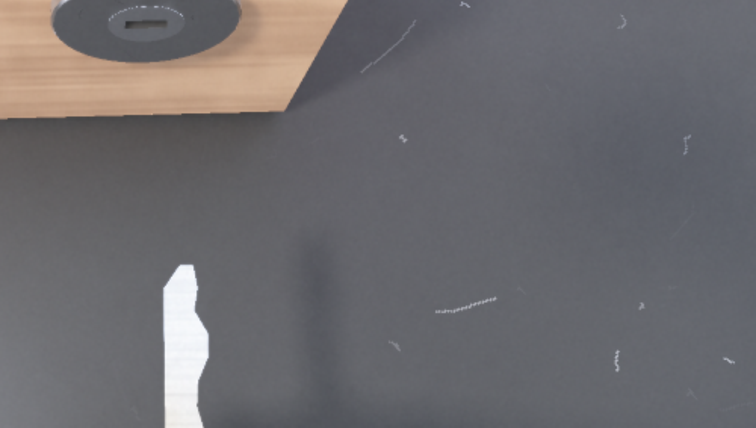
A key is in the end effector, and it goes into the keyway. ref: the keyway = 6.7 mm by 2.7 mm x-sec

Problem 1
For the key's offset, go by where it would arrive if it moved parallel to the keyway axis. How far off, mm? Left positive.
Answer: -4 mm
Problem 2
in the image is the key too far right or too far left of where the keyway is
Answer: too far right
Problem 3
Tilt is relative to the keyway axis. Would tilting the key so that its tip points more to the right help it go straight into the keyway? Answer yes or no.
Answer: no
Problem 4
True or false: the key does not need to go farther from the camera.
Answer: True
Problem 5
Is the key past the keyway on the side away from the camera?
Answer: Yes
